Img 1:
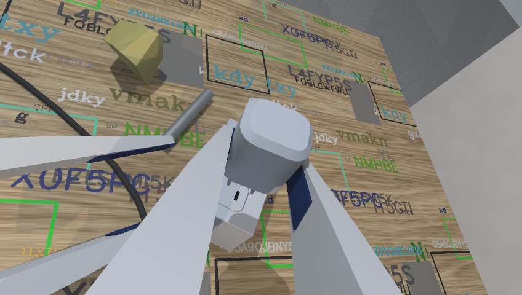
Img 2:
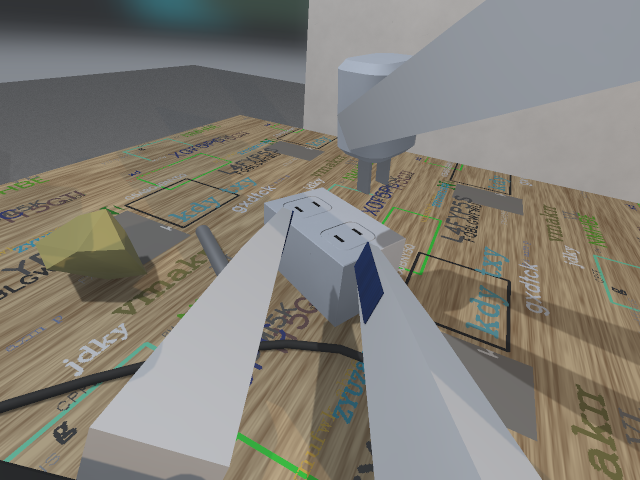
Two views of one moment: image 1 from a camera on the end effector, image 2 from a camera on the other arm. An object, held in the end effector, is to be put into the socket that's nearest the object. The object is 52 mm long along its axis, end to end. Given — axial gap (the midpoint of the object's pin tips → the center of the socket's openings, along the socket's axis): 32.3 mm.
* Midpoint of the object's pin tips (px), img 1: [240, 185]
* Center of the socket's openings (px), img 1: [227, 191]
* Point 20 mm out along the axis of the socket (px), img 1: [240, 177]
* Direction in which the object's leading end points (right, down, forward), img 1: [-0.35, 0.55, 0.76]
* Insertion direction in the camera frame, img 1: [-0.43, 0.48, 0.76]
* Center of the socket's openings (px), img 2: [348, 235]
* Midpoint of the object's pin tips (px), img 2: [372, 187]
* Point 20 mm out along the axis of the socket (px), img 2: [353, 201]
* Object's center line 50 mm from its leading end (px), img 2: [382, 64]
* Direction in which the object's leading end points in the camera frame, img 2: [0.01, 0.82, 0.58]
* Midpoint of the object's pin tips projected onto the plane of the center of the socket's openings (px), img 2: [362, 246]
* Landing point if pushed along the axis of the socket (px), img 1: [219, 206]
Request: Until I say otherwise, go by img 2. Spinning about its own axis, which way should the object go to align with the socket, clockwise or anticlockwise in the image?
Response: It should go clockwise.
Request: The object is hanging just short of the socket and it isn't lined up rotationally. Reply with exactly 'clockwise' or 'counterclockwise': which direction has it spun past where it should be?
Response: counterclockwise
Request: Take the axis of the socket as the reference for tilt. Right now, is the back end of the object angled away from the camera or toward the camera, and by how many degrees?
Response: Toward the camera, 3 degrees
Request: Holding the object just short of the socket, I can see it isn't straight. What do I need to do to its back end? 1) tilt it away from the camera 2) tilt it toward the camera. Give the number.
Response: 1
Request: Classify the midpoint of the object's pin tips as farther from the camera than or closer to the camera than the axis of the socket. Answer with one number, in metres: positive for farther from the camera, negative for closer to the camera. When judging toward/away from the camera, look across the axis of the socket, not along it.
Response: -0.0084
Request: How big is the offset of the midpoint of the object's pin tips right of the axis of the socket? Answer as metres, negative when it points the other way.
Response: +0.0081
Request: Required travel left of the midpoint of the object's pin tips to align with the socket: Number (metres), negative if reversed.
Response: +0.0081
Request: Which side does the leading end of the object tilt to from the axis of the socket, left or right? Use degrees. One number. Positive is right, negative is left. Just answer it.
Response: +5
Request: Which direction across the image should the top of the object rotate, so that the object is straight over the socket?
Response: Right
